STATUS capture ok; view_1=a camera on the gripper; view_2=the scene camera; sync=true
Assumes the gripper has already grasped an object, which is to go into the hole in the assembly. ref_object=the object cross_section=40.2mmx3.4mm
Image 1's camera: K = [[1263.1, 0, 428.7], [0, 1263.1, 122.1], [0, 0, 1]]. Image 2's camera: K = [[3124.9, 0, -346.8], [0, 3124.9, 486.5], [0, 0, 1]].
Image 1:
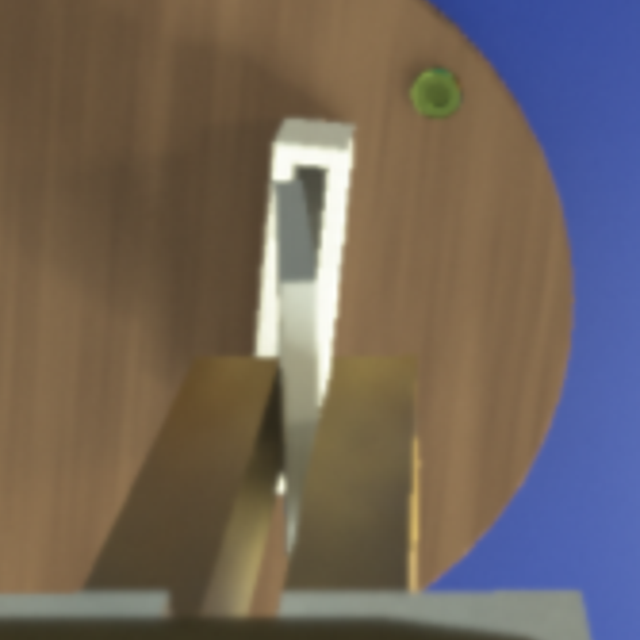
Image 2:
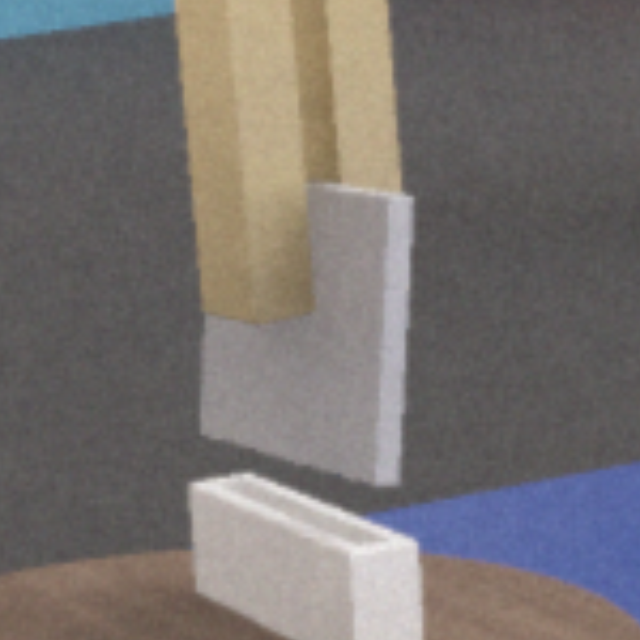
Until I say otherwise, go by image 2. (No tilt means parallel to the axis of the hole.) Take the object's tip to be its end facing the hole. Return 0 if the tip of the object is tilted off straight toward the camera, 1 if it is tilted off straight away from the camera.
0

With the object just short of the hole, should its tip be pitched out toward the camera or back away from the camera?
Back away from the camera

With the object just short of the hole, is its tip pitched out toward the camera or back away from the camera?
Out toward the camera

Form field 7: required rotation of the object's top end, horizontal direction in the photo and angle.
Left, 6°

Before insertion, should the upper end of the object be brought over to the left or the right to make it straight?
left

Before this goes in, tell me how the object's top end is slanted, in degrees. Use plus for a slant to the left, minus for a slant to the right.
-6°
